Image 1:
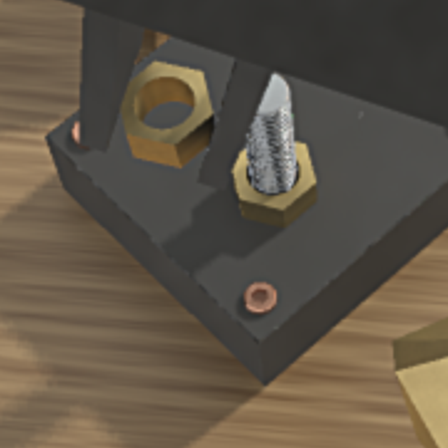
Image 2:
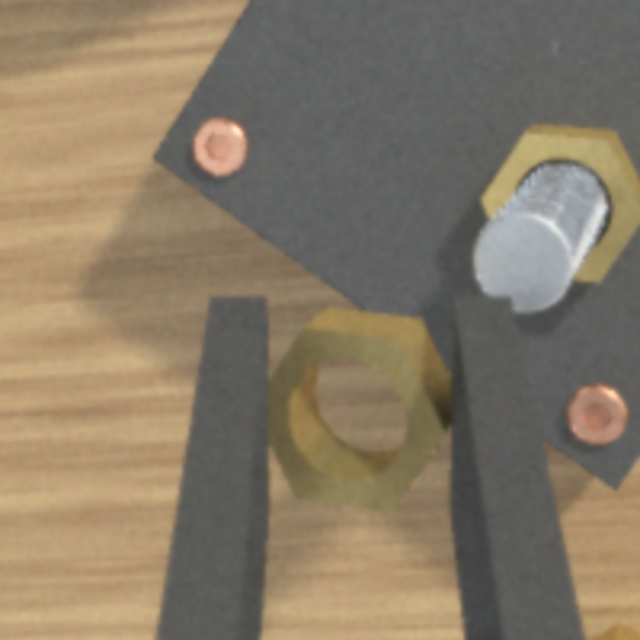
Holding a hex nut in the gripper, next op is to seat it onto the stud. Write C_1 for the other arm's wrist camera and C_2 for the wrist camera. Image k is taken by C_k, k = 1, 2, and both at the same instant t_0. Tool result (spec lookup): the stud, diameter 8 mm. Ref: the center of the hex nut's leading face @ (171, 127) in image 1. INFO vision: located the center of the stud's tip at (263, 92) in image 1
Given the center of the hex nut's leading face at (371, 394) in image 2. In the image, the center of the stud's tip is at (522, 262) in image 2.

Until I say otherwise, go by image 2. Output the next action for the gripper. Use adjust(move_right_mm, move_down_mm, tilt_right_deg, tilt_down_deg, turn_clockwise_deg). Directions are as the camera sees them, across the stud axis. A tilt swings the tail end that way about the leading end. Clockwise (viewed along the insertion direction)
adjust(11.3, -10.3, 2, 0, 0)
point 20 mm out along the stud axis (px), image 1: (254, 15)
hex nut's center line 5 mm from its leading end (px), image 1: (166, 109)
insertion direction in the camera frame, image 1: [0.03, 0.39, 0.92]
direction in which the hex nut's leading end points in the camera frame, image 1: [0.06, 0.40, 0.92]
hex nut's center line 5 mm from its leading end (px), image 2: (353, 412)
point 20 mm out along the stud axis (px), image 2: (477, 324)
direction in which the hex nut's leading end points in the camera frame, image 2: [0.28, -0.04, 0.96]
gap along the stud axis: 2 mm
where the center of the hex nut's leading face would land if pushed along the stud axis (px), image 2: (378, 385)
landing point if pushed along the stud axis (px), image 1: (173, 135)
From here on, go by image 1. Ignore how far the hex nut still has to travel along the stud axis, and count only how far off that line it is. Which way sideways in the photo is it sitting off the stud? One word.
left
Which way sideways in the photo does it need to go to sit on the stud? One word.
right
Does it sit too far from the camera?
No.
